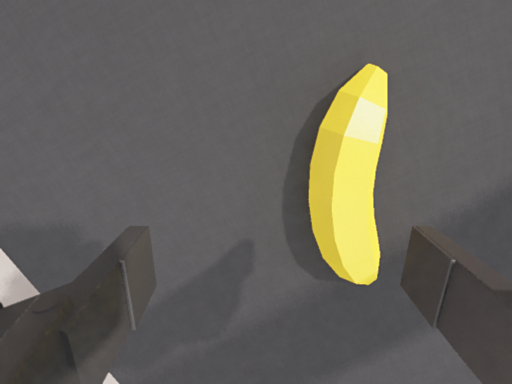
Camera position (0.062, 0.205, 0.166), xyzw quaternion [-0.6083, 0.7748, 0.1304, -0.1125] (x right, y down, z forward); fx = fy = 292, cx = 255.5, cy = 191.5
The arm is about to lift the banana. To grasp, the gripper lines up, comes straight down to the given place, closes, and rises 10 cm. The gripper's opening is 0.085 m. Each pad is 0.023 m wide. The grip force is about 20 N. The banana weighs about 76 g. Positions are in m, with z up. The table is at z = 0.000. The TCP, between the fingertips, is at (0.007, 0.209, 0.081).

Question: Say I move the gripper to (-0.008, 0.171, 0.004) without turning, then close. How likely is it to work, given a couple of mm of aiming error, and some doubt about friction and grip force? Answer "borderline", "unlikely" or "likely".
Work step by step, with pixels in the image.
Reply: Open fingertips: (264, 193) and (407, 193)
Their height above the table: 0.004 m
Way in: clear.
The fingers overlap it by 0.026 m from their tips.
Width at the pads: 0.037 m
Once gripped, the pads press on it head-on.
Weight: about 76 g
Center of mass: (348, 194), 0.004 m horizontally from the middle of where it's gripped
The pads can hold that.
Answer: likely

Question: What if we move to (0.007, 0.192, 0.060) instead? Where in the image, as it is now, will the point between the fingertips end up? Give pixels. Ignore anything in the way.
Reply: (316, 219)

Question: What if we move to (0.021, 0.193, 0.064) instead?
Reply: (308, 190)

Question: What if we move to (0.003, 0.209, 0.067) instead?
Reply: (278, 244)

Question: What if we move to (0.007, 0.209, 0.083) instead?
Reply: (280, 259)
